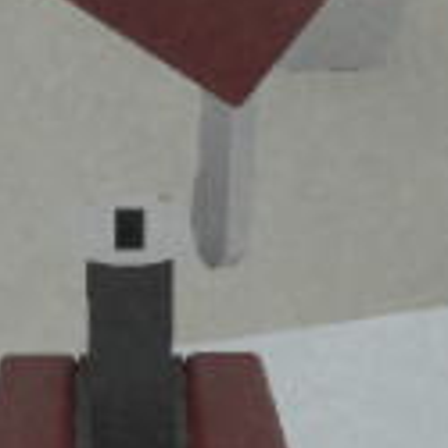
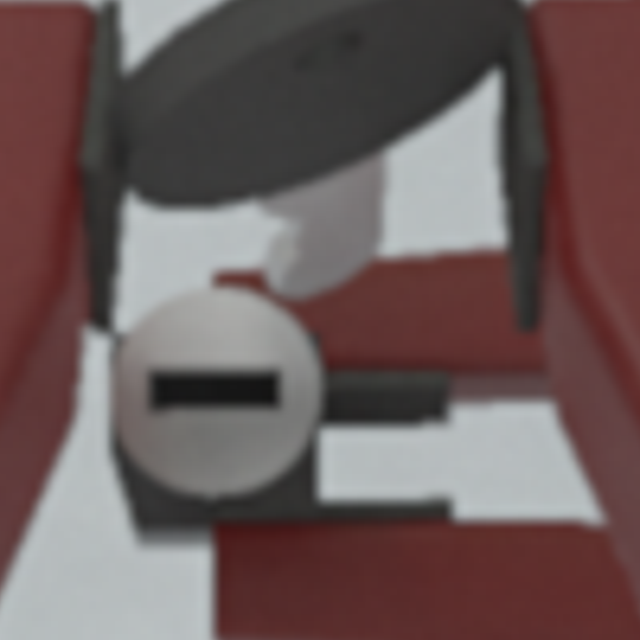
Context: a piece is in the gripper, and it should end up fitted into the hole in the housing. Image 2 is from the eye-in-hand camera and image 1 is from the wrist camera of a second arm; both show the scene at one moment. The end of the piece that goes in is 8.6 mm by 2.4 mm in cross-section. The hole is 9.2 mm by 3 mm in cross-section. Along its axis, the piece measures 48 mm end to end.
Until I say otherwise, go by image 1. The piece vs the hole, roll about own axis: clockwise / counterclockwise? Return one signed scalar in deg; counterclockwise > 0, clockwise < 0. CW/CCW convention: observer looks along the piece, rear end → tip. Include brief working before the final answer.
Across its tip, its midline runs from (205, 264) to (228, 259)
Matched to the hole, that would run from (204, 262) to (229, 262)
So it's rolled about 23° counterclockwise
Answer: +23
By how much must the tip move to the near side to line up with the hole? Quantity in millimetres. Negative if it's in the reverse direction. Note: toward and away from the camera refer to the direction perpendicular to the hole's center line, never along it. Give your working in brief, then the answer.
Image 1: tip at (216, 262), hole at (129, 229)
Image 2: tip at (316, 274), hole at (214, 389)
Let g be the gap along the axis, d the offset away from image 1's camera, and s the offset to the right in image 1
s ≈ 8.5 mm
In image 1 it looks -3.2 mm out along the axis: 0.88 g + 0.47 d - 0.02 s = -3.2
In image 2 it looks 8.2 mm across the axis (right is positive): -0.99 d + 0.17 s = 8.2
Solving: g = 0.2 mm, d = -6.8 mm
Answer: -6.8
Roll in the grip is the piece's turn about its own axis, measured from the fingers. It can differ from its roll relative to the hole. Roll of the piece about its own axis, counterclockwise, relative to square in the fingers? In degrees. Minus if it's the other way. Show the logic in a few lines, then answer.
Across its tip, its midline runs from (205, 264) to (228, 259)
Square in the fingers, that would run from (204, 262) to (229, 262)
So it's rolled about 23° counterclockwise
Answer: +23
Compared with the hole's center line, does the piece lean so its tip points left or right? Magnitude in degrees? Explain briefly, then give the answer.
Tip at (216, 262)
10 mm back along its center line: (219, 165)
If it were straight, that would be at (219, 165)
The difference has a component of 0.0 px left
At about 11.05 px/mm, that's 0.0 / 11.05 = 0.0 mm
Its rear end leans asin(0.0 / 10) = 0° that way
Answer: 0°
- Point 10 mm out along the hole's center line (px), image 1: (128, 135)
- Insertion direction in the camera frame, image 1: [0.01, 0.82, 0.58]
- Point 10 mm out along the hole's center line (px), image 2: (209, 348)
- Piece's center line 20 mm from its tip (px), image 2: (316, 174)
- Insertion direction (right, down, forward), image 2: [0.03, 0.36, 0.93]
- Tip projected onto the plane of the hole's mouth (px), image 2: (316, 274)
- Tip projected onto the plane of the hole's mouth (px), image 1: (216, 263)
